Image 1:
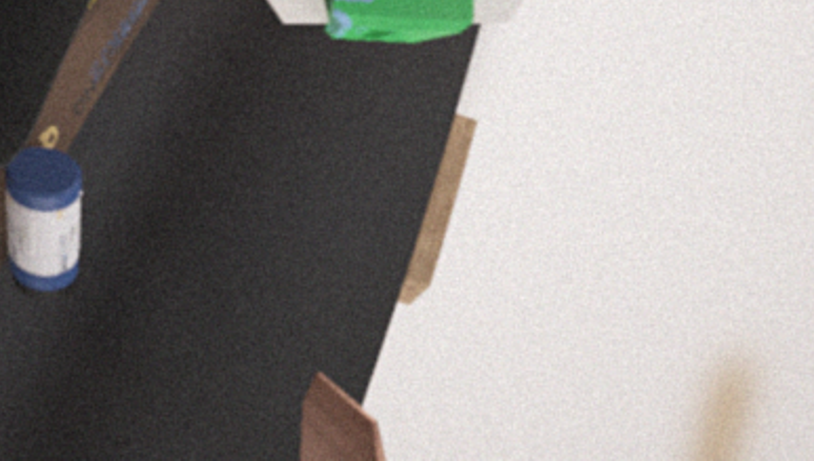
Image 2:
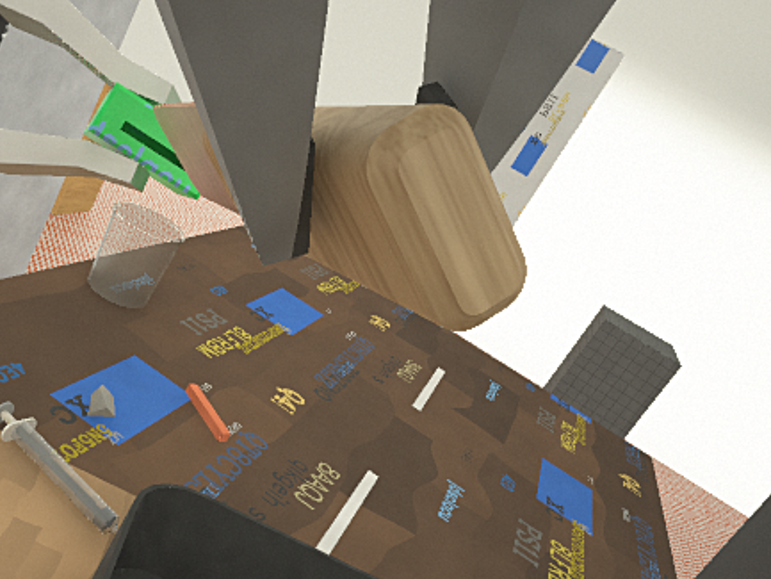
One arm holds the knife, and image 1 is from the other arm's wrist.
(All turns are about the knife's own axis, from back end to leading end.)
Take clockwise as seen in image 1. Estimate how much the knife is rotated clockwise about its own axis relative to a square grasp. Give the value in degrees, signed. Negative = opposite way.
16

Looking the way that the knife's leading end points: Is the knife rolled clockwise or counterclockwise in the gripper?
Counterclockwise

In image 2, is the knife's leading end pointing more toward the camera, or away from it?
Away

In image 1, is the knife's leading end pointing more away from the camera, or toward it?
Toward

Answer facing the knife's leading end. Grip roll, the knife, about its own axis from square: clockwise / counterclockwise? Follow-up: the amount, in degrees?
Clockwise, 16 deg
